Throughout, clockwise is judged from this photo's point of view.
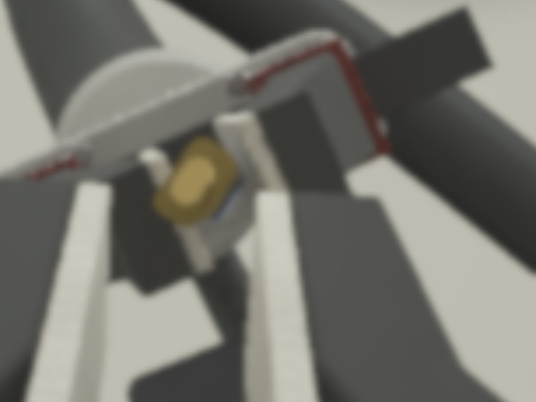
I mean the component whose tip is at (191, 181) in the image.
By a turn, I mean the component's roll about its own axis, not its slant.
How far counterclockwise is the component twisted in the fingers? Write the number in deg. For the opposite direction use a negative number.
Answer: 30.8
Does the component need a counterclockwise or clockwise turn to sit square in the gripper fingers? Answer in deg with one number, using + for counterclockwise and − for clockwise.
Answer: -30.8
